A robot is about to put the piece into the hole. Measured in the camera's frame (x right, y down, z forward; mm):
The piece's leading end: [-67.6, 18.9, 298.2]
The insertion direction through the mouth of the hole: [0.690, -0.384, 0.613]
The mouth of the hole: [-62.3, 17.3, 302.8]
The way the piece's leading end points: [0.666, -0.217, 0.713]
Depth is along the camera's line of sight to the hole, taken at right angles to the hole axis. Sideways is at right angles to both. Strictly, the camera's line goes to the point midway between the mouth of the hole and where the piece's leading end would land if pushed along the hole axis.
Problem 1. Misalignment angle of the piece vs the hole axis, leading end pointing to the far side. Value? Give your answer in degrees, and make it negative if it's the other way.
+8

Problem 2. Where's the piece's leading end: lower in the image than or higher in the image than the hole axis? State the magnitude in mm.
1.2 mm higher

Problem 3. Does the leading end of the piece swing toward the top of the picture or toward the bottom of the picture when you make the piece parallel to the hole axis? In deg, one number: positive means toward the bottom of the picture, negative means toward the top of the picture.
-8
